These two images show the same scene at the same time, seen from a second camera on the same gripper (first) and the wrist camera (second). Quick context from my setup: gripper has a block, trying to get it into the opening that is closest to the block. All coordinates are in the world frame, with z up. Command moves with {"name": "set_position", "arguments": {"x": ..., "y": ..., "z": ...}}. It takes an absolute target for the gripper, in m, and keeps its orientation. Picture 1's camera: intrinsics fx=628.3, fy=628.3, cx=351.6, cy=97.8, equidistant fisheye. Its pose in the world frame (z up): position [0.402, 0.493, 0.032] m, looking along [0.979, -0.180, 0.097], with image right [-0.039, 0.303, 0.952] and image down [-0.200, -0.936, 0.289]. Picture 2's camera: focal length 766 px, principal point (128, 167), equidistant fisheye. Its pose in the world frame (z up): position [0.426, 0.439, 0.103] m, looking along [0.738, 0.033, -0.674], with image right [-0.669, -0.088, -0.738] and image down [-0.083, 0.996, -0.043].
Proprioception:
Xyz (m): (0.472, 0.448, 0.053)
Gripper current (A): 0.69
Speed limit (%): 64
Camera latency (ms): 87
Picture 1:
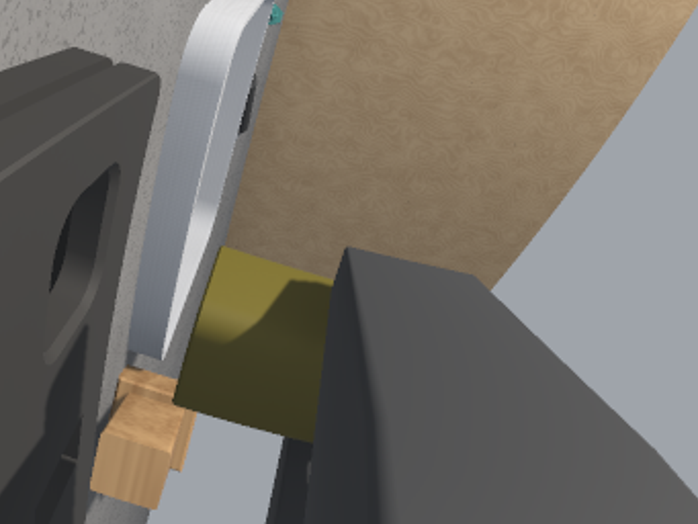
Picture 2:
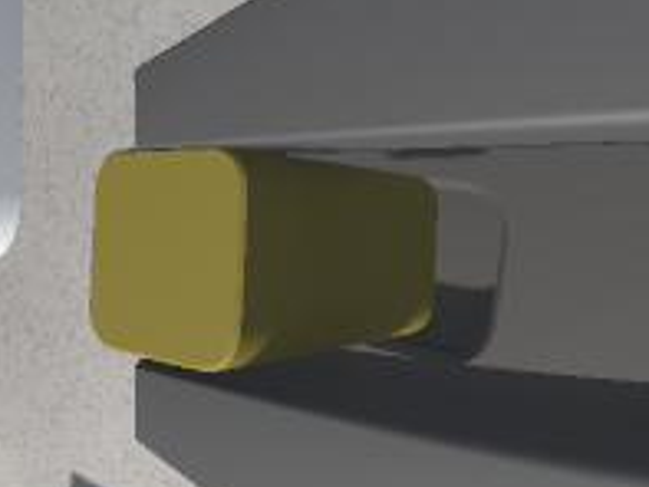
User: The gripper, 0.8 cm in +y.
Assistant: {"name": "set_position", "arguments": {"x": 0.472, "y": 0.456, "z": 0.053}}
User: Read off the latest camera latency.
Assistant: 87 ms
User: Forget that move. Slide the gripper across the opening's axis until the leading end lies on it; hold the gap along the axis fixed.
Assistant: {"name": "set_position", "arguments": {"x": 0.473, "y": 0.451, "z": 0.053}}
